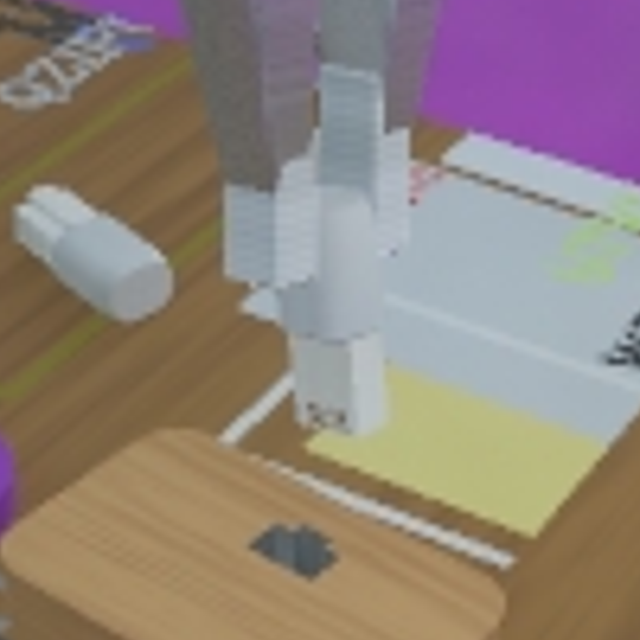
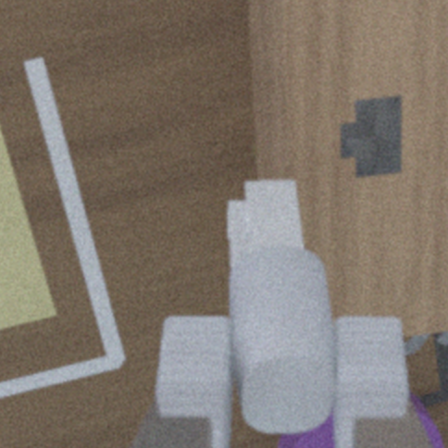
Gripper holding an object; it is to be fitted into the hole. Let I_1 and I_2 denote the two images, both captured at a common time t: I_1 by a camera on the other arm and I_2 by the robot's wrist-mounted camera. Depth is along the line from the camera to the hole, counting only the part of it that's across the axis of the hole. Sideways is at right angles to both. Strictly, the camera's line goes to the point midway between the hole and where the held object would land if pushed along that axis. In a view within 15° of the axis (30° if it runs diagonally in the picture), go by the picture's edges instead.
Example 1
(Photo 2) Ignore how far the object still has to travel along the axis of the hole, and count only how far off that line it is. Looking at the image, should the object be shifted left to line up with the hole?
No
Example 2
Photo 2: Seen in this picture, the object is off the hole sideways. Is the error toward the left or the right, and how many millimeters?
Toward the left, 19 mm
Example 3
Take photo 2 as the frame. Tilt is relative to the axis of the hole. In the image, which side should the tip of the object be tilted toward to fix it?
Left
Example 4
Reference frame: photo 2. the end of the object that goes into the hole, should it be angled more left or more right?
left
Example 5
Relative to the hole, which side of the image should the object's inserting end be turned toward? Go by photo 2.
Left
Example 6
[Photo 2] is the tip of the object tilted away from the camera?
no
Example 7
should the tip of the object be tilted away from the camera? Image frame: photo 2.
yes
